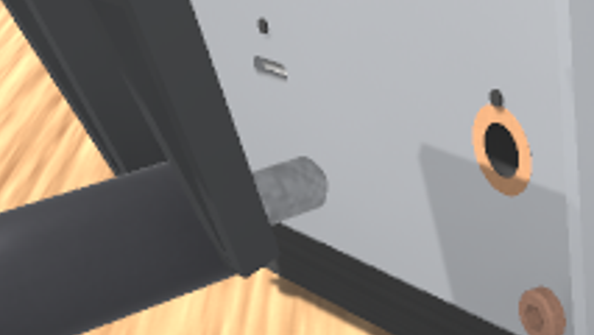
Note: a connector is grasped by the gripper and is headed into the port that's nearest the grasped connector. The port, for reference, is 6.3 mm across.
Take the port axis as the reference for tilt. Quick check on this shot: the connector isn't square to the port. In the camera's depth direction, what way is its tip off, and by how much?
Away from the camera, 7°
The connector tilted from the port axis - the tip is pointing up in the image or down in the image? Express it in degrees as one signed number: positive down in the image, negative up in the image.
-2
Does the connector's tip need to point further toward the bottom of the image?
Yes
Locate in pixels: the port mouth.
(501, 150)
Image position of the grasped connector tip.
(315, 180)
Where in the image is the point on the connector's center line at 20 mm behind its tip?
(144, 238)
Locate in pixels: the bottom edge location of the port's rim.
(510, 177)
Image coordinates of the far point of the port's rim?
(486, 154)
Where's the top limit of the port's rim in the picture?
(493, 122)
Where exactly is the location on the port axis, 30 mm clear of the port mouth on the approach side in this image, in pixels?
(260, 224)
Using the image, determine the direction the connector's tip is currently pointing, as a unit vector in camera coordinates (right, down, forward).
[0.65, -0.33, 0.69]
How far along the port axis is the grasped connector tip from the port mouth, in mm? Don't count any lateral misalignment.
22 mm
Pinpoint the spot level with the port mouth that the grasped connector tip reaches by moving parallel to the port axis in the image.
(490, 128)
